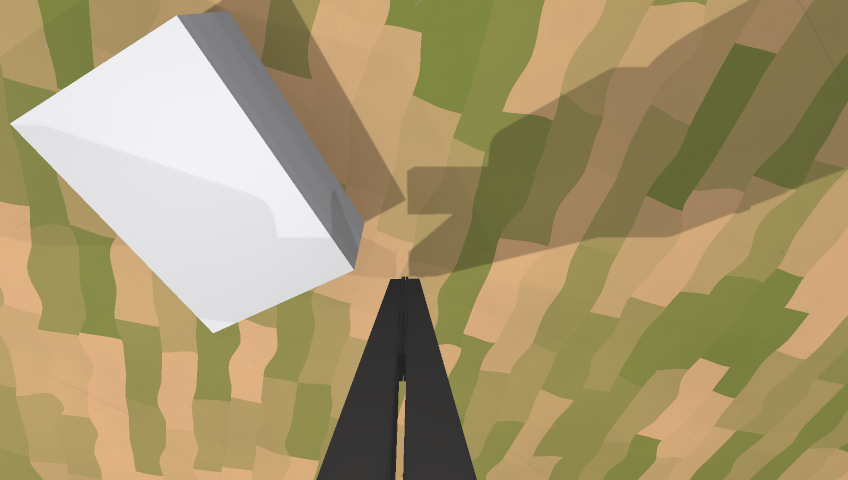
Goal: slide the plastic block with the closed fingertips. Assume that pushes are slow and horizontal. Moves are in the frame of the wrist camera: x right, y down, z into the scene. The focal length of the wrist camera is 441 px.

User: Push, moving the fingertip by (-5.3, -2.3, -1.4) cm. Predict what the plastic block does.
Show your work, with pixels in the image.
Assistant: The push goes from (405, 289) to (248, 227).
In the image, it goes mostly left.
The center of mass is at (220, 182). Projected to the push's height, it's at (225, 177).
The push's line passes below the center of mass.
Pushing left, below the center of mass, turns it clockwise.
Answer: It slides, and turns clockwise by about 15° (seen from above).

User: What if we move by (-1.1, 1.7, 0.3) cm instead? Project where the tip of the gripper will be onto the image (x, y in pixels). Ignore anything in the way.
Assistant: (376, 334)
